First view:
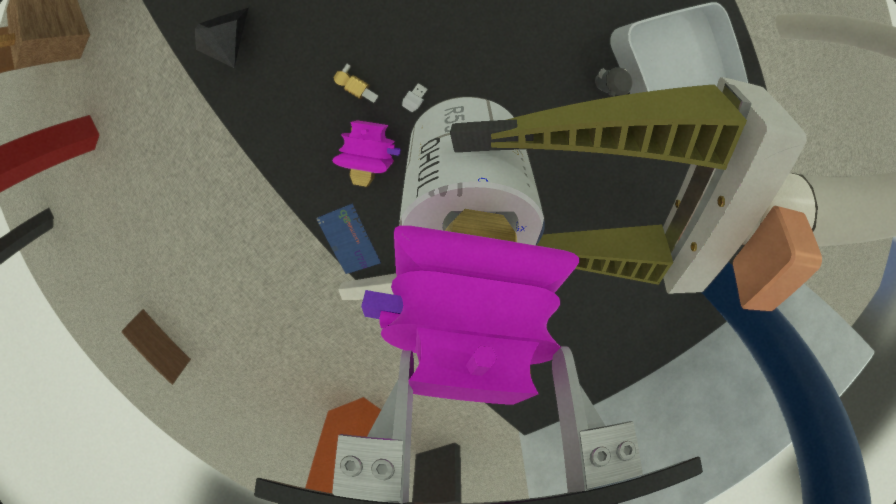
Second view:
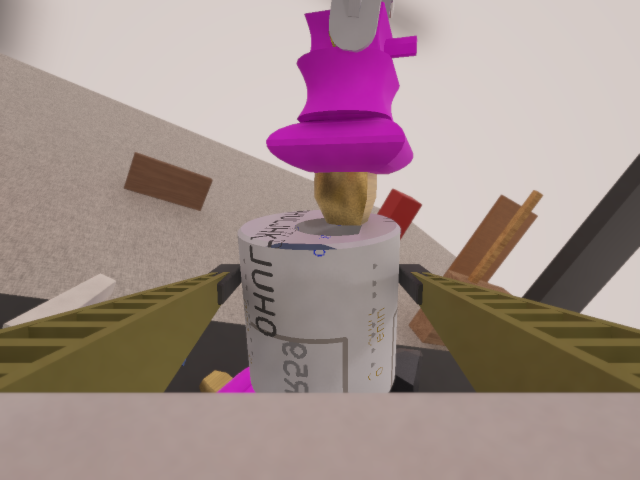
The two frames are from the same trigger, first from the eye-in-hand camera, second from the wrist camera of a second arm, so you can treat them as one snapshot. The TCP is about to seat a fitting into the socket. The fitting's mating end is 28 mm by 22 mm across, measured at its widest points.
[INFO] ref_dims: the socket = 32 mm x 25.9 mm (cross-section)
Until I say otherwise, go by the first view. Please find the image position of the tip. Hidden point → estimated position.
(481, 220)

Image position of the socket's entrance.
(480, 226)

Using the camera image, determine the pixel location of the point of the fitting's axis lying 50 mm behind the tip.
(472, 341)

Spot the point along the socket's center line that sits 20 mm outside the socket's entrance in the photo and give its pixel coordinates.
(483, 268)

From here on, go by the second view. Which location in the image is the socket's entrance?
(335, 225)

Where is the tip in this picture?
(350, 222)

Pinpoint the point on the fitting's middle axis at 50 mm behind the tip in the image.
(353, 84)

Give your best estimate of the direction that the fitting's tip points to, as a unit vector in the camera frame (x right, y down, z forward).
[0.00, 0.99, 0.16]

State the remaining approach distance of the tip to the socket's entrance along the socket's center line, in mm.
1.2 mm

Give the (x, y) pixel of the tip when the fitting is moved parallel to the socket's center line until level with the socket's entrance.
(350, 225)

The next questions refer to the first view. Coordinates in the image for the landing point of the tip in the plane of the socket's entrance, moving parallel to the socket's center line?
(481, 218)

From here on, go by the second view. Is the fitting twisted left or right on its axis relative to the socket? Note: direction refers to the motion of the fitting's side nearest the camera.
Left

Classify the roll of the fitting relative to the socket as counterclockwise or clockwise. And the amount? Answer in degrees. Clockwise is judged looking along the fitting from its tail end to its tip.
Clockwise, 6°

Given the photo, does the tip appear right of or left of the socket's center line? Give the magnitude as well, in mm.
Right, 5.7 mm

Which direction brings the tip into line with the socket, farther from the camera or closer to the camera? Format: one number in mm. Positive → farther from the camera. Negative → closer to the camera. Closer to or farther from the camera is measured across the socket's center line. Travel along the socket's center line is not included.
0.6

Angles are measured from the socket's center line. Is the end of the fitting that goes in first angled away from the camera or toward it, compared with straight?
toward

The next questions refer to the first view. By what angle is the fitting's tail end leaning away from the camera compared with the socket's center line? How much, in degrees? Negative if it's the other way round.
-1
